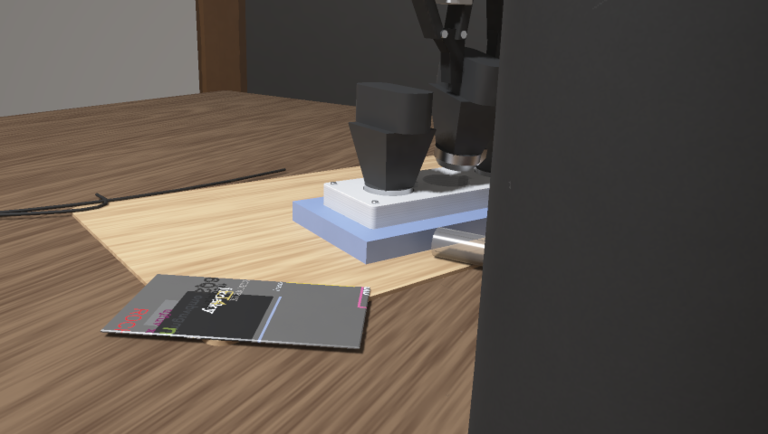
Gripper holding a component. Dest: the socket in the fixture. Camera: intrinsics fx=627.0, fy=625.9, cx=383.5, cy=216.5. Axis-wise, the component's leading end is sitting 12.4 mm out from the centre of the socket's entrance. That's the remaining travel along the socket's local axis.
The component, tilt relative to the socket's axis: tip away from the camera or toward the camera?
Away

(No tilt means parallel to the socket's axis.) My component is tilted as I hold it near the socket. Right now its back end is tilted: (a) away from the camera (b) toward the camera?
b

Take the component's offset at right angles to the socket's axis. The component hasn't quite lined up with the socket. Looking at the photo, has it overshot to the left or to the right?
It has overshot to the right.

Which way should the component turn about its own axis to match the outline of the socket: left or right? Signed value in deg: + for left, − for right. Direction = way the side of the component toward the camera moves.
-10

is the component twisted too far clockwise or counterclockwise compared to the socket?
clockwise

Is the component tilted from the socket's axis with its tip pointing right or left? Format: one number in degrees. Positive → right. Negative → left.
-6

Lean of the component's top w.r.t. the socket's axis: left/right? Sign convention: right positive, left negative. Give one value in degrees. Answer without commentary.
6

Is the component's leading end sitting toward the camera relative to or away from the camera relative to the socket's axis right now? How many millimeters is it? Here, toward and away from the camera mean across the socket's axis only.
Unclear from this view: somewhere between 13.0 mm toward and 1.0 mm toward. I'd look again from closer, or from another side.

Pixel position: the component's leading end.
(455, 164)

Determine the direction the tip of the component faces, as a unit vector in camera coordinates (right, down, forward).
[-0.13, 0.90, 0.42]

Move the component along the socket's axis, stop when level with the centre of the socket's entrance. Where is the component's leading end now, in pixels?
(453, 182)

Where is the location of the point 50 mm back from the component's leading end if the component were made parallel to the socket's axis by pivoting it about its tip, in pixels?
(461, 89)
